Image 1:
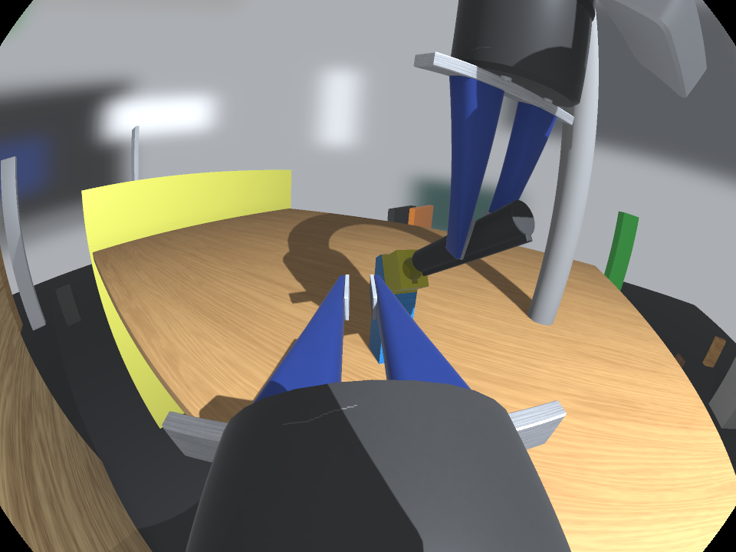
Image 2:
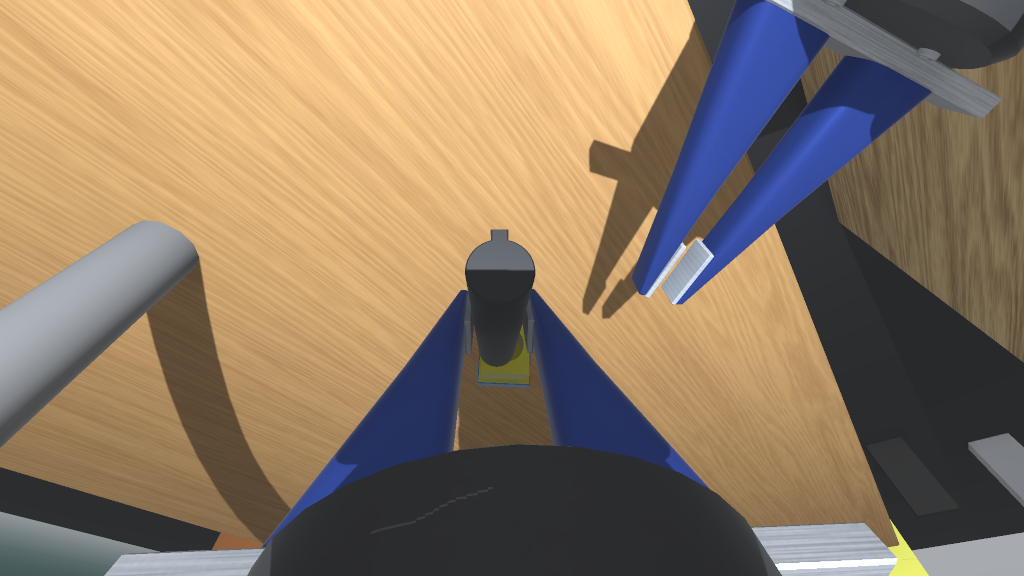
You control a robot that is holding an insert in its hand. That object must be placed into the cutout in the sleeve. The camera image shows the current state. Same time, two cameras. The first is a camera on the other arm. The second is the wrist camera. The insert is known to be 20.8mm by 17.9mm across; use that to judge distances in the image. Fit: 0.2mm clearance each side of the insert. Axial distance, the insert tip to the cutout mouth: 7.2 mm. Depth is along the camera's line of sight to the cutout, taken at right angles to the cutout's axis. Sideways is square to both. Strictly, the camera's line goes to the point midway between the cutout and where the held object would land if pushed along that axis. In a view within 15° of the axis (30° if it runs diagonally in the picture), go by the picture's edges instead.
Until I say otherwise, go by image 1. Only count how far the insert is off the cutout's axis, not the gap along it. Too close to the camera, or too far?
Too far.

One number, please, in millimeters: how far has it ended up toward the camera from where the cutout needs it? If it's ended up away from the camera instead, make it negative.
-5.9 mm

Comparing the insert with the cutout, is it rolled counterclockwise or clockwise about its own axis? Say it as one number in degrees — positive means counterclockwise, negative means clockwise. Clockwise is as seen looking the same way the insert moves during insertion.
4

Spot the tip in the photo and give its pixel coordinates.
(422,260)

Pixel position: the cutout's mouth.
(413,268)

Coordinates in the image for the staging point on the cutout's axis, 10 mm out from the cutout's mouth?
(419,265)

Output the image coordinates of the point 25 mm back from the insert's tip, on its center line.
(439,253)

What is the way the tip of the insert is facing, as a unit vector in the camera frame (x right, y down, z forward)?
[-0.32, 0.16, 0.93]

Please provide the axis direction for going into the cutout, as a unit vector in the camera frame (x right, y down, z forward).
[-0.32, 0.16, 0.93]

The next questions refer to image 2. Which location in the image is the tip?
(496,348)

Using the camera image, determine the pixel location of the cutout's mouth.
(506,343)

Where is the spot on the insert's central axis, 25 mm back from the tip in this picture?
(497,337)

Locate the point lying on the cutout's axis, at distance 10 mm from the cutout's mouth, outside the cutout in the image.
(506,339)

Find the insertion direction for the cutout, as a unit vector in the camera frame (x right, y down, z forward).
[-0.04, 0.34, 0.94]

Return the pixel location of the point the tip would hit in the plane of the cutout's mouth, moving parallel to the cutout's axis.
(496,351)

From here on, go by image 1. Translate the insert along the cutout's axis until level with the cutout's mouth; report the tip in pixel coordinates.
(417,262)
